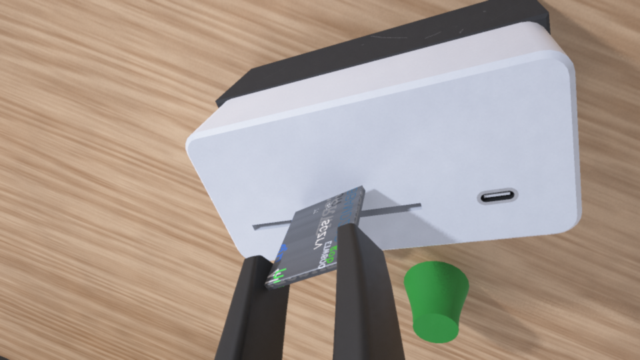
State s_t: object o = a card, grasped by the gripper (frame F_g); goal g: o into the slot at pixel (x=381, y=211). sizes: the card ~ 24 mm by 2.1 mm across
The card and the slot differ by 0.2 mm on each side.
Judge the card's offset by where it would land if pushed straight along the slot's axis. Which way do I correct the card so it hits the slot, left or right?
right
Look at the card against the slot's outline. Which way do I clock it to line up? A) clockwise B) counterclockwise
A
